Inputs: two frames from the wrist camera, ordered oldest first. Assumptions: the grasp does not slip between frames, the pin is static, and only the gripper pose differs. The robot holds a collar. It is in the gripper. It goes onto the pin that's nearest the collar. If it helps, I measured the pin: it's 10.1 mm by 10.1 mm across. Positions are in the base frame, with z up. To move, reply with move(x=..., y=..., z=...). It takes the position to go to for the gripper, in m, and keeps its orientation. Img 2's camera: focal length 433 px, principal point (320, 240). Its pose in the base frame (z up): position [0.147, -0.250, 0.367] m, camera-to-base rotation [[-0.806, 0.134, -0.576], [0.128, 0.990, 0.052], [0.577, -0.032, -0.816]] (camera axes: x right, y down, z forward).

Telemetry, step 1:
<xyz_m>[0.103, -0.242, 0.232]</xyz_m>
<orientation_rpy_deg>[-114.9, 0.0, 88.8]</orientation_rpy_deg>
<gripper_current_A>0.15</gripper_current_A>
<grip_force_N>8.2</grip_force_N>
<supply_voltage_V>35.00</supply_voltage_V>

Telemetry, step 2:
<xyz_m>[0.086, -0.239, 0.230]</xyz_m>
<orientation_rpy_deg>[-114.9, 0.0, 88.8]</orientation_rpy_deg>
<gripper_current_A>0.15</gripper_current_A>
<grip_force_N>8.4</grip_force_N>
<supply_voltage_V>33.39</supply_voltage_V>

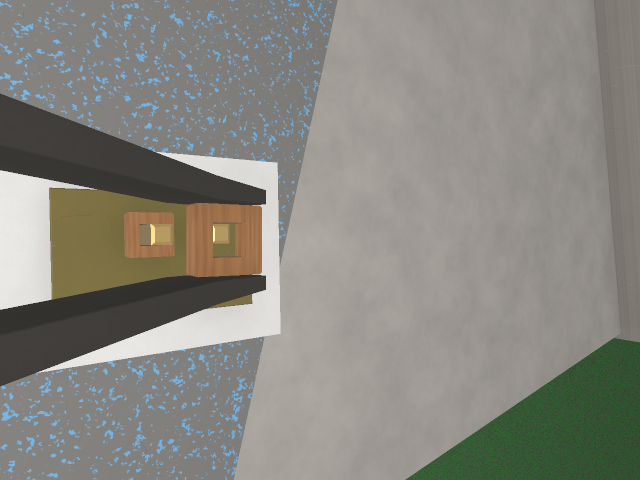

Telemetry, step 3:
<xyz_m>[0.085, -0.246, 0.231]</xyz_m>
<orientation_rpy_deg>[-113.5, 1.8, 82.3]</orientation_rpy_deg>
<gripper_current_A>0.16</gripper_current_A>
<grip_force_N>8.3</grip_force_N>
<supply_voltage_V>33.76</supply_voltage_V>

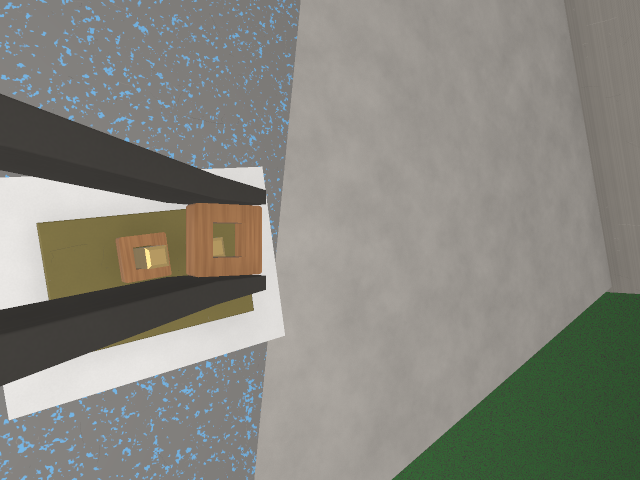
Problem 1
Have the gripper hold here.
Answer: move(x=0.085, y=-0.246, z=0.231)
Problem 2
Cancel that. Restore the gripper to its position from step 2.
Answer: move(x=0.086, y=-0.239, z=0.230)
